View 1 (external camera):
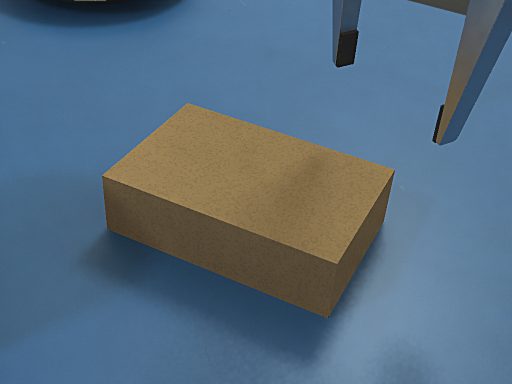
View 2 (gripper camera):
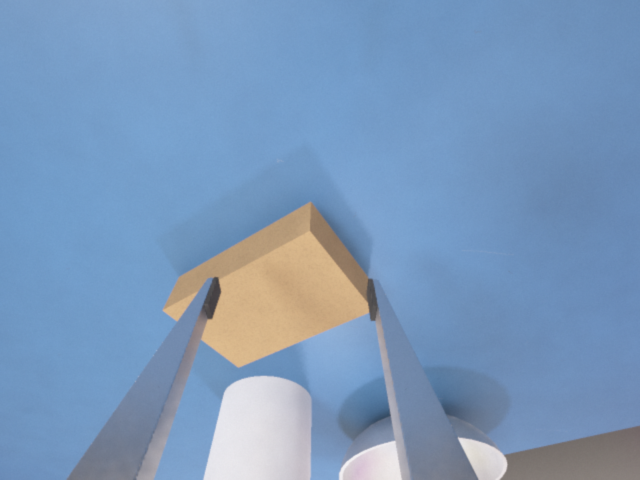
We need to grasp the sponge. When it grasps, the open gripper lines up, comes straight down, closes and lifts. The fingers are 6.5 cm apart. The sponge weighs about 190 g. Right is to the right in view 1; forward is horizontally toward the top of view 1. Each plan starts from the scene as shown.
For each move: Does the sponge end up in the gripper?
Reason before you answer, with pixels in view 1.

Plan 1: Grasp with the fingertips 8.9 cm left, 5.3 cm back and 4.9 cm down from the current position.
Open fingertips: (140, 215) and (206, 315)
Their height above the table: 1.6 cm
Way in: a finger hits the sponge at (134, 188).
Answer: No.

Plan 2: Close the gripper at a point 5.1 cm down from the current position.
Open fingertips: (332, 157) and (415, 235)
Their height above the table: 1.4 cm
Way in: clear.
The fingers overlap it by 1.7 cm from their tips.
They meet a corner or a slope.
That's too steep for friction to hold.
Answer: No.
